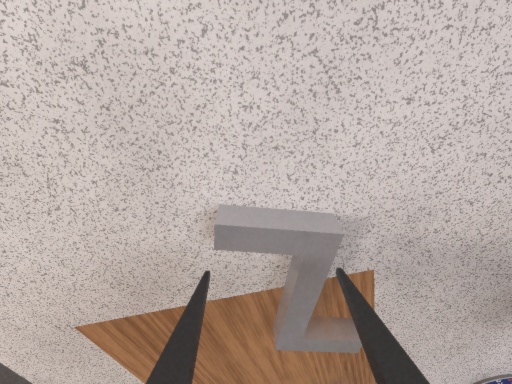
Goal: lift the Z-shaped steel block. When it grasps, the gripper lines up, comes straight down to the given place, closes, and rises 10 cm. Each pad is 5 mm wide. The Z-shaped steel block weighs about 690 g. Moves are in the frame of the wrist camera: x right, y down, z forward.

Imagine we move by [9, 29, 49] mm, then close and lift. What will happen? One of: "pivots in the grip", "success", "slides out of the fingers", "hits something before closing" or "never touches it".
success
